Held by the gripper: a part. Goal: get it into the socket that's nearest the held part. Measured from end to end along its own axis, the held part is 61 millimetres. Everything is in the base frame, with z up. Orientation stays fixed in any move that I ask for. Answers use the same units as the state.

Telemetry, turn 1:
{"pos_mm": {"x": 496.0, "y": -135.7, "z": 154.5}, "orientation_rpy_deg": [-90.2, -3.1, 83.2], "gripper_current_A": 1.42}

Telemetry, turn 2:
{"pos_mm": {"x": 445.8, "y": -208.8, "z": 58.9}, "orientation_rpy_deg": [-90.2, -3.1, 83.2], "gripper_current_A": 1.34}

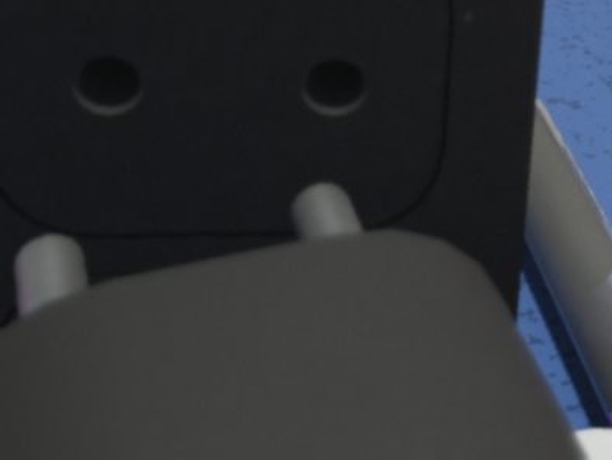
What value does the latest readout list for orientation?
[-90.2, -3.1, 83.2]
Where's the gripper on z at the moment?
58.9 mm
